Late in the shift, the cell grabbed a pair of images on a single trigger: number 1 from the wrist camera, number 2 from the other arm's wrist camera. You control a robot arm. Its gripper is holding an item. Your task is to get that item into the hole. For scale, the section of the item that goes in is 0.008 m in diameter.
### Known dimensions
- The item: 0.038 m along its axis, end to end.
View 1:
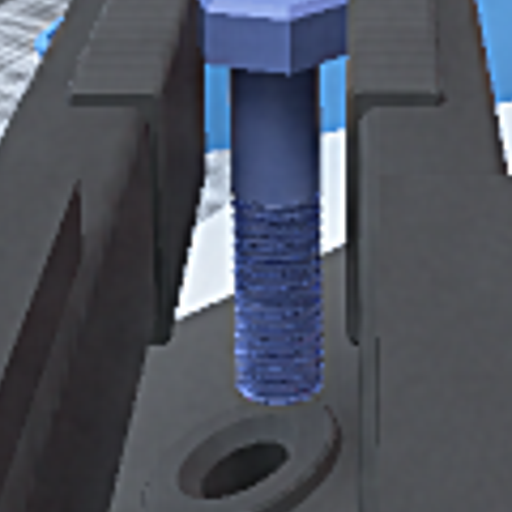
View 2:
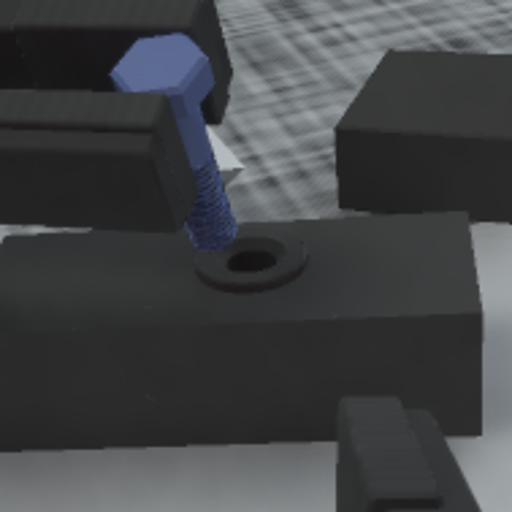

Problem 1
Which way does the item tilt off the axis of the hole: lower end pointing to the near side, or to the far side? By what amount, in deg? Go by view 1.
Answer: 6 degrees to the far side

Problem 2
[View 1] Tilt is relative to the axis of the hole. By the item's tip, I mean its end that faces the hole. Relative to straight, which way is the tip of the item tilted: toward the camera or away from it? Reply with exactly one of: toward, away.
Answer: away

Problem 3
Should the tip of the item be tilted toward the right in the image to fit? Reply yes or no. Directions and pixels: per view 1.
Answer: yes

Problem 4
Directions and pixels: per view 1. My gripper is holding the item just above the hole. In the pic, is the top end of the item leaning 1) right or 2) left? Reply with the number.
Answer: 1

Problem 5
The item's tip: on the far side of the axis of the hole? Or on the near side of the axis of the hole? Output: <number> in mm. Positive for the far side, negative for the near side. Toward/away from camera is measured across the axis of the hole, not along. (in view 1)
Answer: -5.2

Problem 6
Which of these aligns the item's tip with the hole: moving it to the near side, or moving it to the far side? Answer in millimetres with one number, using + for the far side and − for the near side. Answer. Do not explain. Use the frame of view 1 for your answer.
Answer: +5.2
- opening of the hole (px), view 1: (237, 456)
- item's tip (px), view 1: (279, 383)
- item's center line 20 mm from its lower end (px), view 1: (276, 177)
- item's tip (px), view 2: (214, 235)
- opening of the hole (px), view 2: (250, 254)
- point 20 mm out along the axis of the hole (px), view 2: (239, 146)
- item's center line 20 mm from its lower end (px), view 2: (186, 149)
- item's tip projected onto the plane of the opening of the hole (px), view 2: (218, 274)
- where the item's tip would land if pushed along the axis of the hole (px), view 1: (309, 452)
